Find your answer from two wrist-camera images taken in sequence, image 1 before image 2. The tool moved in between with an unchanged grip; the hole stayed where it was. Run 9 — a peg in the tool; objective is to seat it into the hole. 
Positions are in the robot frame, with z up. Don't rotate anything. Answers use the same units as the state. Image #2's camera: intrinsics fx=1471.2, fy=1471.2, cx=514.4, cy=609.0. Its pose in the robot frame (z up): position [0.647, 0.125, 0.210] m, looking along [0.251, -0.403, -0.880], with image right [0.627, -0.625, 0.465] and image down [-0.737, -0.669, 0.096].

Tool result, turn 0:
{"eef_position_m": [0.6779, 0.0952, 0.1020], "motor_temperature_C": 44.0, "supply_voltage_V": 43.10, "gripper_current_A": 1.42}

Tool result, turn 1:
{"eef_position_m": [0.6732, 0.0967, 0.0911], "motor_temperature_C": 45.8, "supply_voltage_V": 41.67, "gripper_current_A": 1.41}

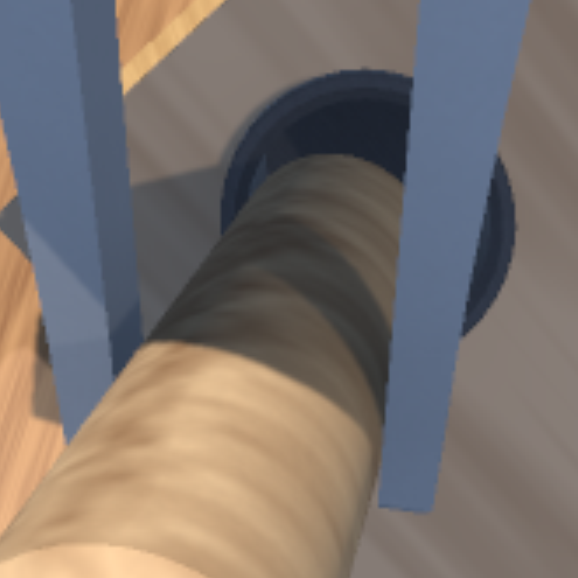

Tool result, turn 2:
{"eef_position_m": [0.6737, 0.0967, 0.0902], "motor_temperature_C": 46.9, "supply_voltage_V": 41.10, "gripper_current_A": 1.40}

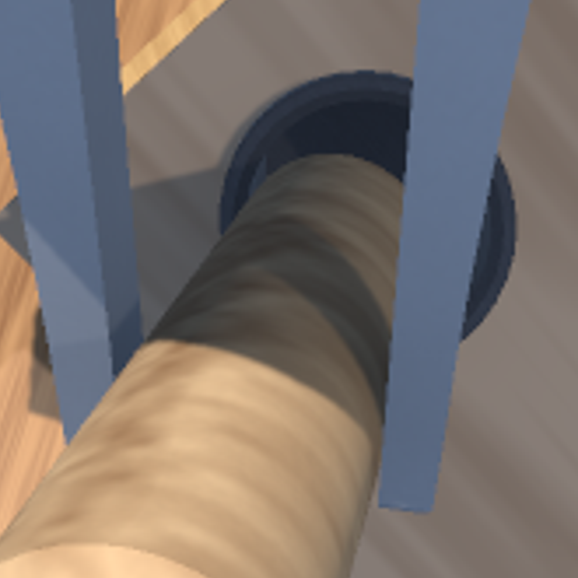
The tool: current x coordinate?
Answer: 0.6737 m

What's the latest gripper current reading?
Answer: 1.40 A

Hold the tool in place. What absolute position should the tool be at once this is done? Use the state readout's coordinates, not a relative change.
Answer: [0.6737, 0.0967, 0.0902]

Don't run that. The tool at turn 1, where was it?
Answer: [0.6732, 0.0967, 0.0911]
